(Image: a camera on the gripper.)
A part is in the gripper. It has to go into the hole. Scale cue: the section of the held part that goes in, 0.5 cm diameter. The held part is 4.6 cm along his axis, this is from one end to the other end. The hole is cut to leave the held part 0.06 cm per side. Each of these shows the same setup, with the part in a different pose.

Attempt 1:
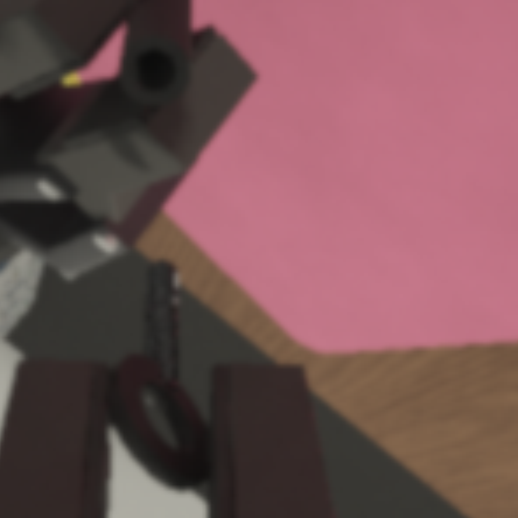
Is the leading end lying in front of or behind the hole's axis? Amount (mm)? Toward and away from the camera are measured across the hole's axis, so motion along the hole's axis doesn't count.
Behind, 31.5 mm

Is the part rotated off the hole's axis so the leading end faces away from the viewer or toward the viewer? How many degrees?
Toward, 0.1°
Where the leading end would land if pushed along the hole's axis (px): (163, 262)

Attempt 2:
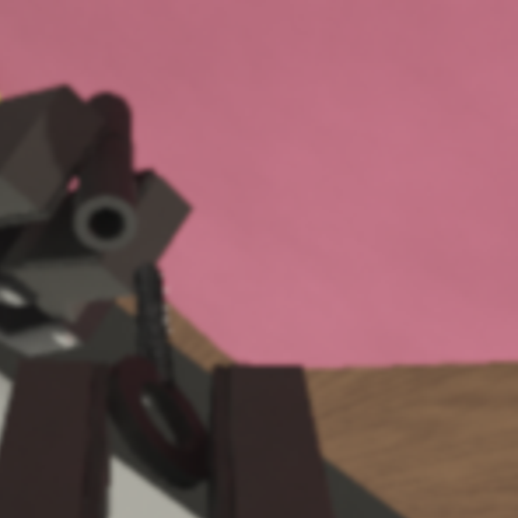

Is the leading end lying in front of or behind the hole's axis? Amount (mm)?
Behind, 0.6 mm

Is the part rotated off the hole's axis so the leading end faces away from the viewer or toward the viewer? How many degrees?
Away, 2.2°
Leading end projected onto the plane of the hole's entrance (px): (145, 226)

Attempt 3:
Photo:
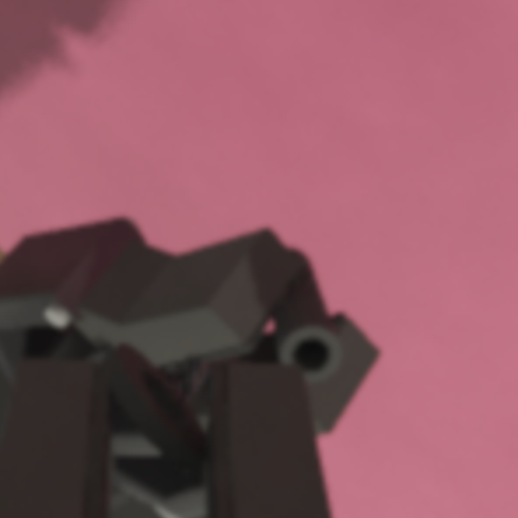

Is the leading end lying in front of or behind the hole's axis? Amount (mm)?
In front, 5.3 mm

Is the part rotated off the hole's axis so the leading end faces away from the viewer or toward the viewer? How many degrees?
Away, 18.6°
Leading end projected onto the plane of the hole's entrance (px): (191, 345)

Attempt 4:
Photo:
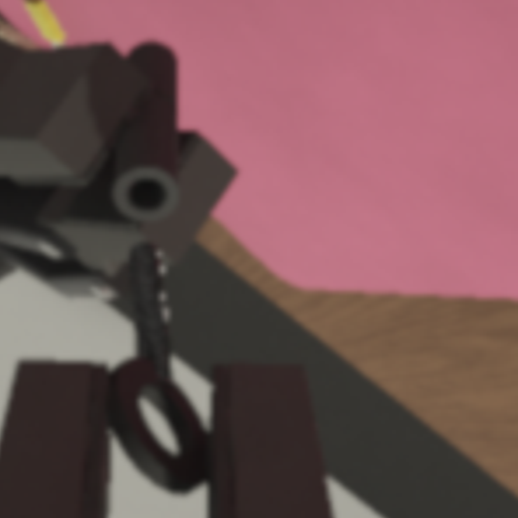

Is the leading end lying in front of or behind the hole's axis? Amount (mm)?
Behind, 2.8 mm

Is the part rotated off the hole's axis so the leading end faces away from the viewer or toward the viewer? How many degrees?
Away, 1.0°
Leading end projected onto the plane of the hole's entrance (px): (146, 209)

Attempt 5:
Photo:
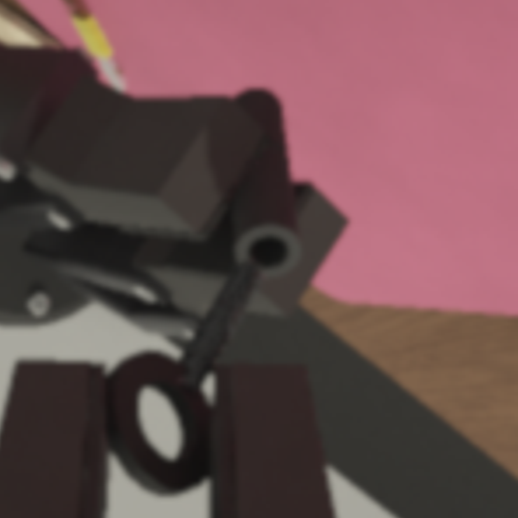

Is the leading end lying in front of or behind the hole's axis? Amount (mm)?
In front, 1.0 mm

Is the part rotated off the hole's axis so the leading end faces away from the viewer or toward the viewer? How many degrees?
Away, 7.9°
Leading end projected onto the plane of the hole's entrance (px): (247, 249)

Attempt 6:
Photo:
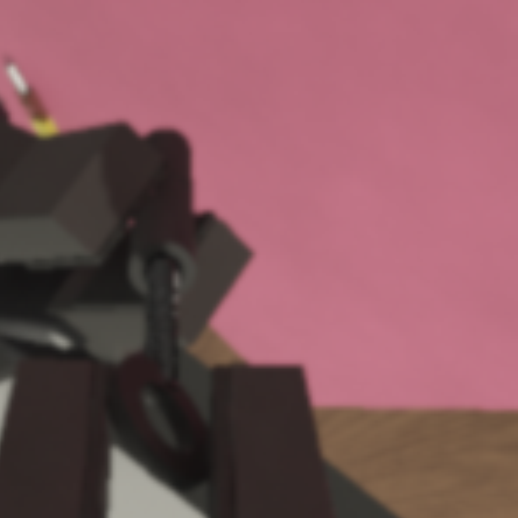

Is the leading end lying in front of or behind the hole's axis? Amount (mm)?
0.0 mm

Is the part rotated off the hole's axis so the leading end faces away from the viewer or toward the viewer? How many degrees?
0.0°
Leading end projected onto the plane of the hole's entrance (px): (162, 271)

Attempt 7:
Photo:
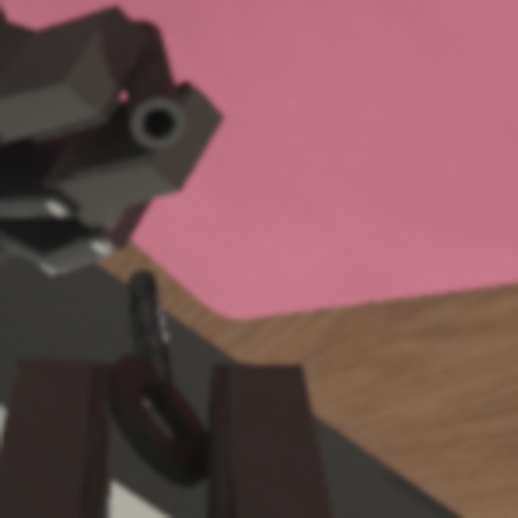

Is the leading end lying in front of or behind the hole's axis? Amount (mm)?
Behind, 1.7 mm

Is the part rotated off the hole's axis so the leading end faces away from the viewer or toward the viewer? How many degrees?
Away, 4.8°
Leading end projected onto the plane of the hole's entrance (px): (119, 139)

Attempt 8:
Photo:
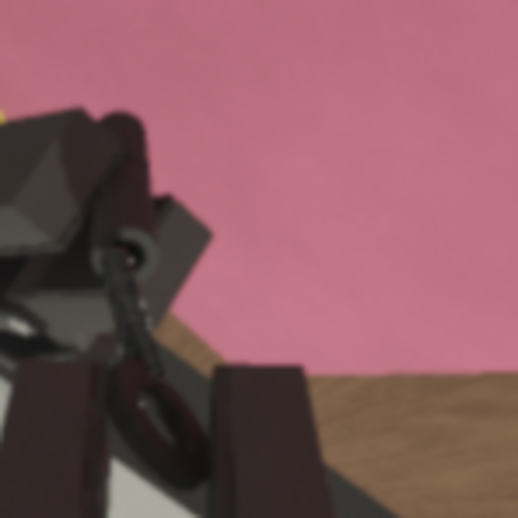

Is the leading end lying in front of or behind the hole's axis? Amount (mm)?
In front, 1.3 mm

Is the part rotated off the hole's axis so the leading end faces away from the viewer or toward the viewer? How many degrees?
Toward, 3.3°
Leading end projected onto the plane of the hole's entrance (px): (113, 250)
